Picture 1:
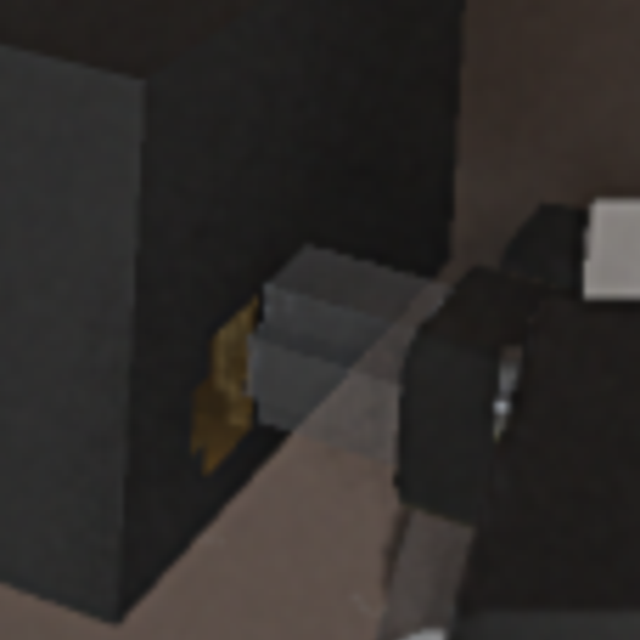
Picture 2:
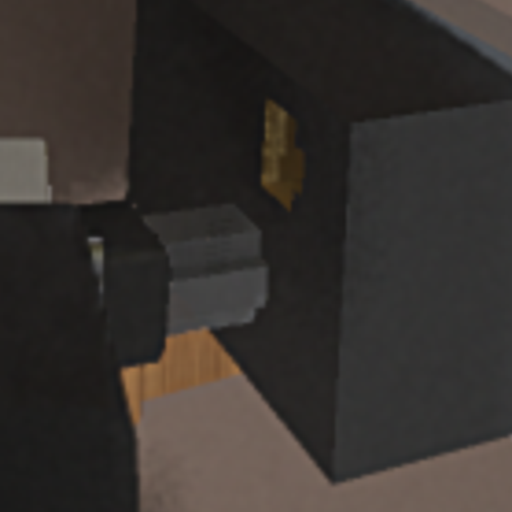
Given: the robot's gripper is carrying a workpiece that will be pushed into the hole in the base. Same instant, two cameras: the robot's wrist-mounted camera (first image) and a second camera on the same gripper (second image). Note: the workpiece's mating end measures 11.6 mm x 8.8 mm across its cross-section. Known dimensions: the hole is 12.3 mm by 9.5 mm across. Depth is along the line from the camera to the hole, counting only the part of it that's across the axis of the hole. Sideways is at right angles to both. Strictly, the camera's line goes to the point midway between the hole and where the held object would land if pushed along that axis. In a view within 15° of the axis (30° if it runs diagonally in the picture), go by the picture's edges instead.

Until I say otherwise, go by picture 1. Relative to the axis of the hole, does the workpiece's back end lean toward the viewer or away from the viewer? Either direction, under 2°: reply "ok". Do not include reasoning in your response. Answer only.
ok

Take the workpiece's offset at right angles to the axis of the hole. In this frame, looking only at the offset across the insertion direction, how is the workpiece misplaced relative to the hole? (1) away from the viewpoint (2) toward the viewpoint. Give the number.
2

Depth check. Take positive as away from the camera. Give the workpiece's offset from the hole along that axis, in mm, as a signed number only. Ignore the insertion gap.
-10.5

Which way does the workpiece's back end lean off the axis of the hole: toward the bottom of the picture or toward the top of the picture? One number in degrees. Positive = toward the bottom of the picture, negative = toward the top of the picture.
1
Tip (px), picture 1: (280, 330)
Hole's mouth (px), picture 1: (231, 385)
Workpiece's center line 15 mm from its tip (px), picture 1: (436, 378)
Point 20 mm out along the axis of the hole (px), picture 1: (427, 446)
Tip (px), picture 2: (245, 260)
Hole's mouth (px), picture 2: (278, 153)
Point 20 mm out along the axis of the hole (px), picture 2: (150, 173)
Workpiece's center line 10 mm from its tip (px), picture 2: (178, 271)
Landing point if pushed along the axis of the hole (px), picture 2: (298, 250)
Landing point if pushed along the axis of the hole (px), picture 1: (200, 306)

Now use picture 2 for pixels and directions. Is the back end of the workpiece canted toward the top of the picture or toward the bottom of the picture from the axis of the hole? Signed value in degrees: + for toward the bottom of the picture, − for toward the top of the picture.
-1
